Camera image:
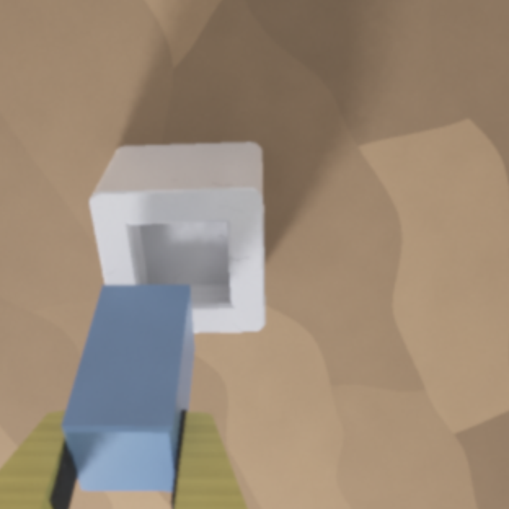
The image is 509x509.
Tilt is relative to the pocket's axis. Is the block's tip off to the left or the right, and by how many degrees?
The left, 2°
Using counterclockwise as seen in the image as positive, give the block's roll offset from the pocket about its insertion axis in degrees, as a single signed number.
-2
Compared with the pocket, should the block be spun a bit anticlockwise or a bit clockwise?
anticlockwise
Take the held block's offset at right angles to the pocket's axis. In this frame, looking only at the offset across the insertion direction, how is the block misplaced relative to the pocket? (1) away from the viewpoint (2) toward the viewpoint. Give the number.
1
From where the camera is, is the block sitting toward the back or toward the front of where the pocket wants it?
back
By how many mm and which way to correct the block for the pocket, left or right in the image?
4.1 mm right
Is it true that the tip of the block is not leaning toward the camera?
No
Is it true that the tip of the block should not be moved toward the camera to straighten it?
Yes
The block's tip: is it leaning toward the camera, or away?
toward
